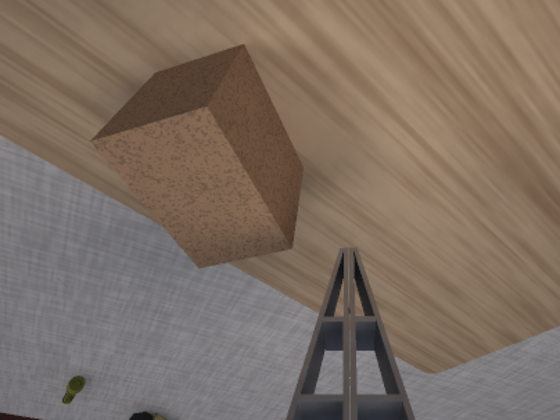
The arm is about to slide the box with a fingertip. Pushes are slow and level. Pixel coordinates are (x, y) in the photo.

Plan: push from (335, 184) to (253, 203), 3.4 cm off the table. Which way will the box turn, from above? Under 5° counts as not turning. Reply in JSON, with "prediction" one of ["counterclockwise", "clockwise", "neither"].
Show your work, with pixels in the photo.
In the photo, it goes mostly left.
The center of mass is at (221, 157). Projected to the push's height, it's at (215, 169).
The push's line passes below the center of mass.
Pushing left, below the center of mass, turns it clockwise.
Answer: {"prediction": "clockwise"}
